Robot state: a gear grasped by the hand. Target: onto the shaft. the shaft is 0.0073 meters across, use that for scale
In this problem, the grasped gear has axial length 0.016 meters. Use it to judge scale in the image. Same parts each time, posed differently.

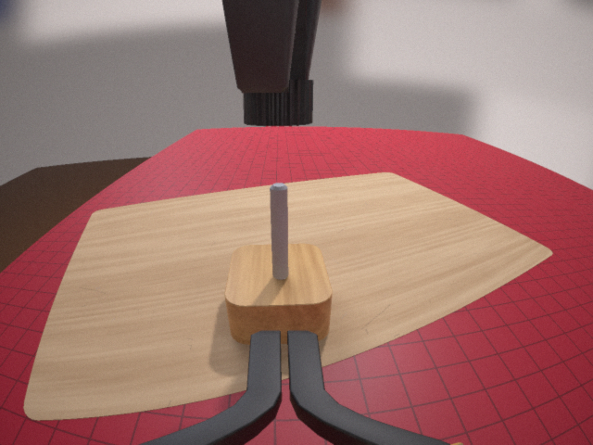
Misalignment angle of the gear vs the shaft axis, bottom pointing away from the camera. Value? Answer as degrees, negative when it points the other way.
0

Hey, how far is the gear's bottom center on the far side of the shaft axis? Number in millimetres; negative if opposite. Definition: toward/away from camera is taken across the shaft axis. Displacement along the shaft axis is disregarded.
0.0

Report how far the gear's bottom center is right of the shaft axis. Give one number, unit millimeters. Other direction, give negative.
0.0

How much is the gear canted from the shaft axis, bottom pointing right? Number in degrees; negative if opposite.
0
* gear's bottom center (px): [278, 122]
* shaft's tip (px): [278, 184]
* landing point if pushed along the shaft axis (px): [278, 184]
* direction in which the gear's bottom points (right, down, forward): [-0.01, 0.92, 0.40]

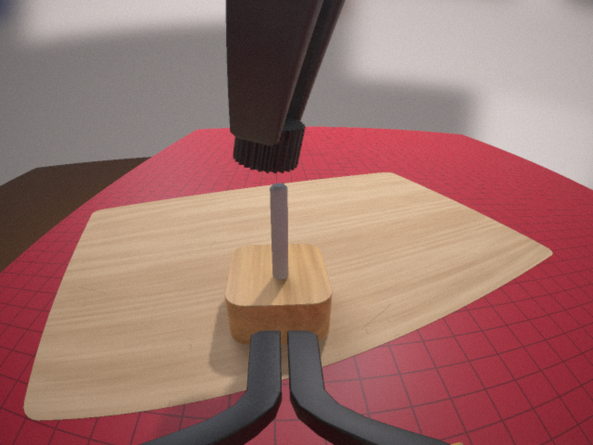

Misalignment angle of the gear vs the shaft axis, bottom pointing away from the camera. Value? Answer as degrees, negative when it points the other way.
8

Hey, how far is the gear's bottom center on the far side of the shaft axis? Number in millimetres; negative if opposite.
2.1

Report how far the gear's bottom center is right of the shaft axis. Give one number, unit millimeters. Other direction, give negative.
-5.2

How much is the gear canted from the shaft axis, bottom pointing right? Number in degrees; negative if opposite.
-10
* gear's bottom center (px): [265, 159]
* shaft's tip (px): [278, 184]
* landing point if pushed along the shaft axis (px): [266, 183]
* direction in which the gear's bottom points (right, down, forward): [-0.19, 0.84, 0.50]

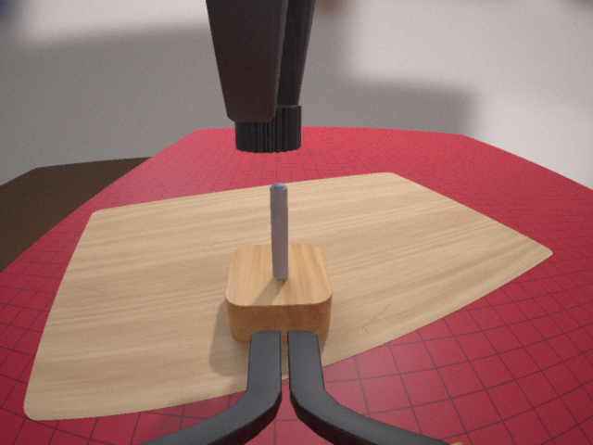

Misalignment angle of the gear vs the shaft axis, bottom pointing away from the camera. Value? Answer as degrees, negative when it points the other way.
0

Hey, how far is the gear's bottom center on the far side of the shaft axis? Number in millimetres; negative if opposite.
4.1

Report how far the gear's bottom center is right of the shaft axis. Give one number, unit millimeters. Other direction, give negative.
-3.9

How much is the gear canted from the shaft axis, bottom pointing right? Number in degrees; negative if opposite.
0
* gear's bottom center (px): [268, 146]
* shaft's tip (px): [278, 184]
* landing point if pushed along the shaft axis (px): [269, 182]
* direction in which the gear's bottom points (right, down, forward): [-0.01, 0.92, 0.40]

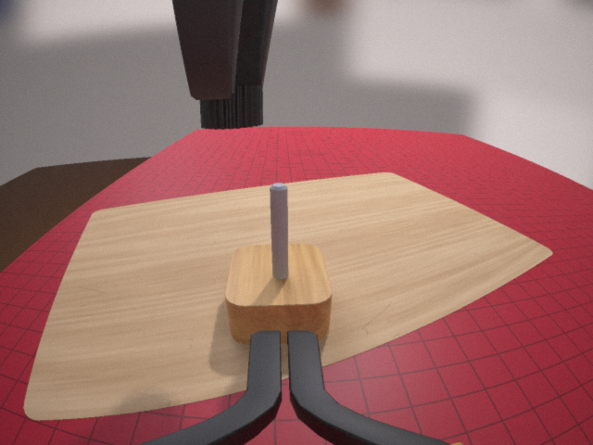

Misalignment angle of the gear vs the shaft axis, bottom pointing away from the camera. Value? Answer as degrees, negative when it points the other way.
0

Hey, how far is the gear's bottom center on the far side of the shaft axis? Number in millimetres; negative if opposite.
12.8

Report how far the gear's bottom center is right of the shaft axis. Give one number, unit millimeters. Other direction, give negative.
-18.4

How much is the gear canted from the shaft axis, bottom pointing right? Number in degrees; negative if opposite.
0
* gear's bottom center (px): [232, 125]
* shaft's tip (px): [278, 184]
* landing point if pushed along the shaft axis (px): [234, 177]
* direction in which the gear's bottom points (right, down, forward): [-0.01, 0.92, 0.40]

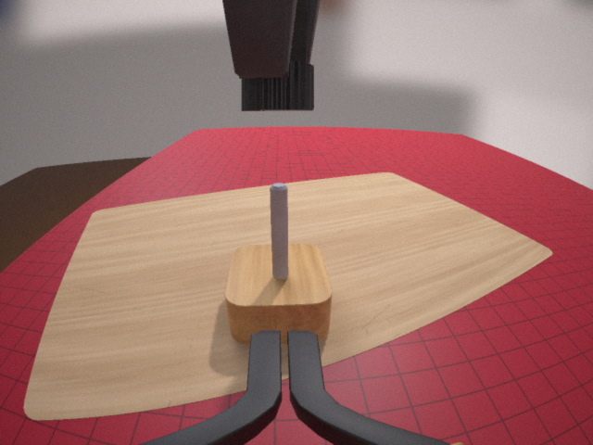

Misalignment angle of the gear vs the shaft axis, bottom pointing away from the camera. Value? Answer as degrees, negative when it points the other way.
-5

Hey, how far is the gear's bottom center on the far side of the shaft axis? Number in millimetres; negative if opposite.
-5.2

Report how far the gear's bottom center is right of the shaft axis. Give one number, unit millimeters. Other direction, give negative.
-0.2

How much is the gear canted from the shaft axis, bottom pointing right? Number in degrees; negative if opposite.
0
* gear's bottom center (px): [277, 110]
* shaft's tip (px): [278, 184]
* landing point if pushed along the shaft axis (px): [278, 188]
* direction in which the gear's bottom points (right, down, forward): [-0.01, 0.95, 0.31]
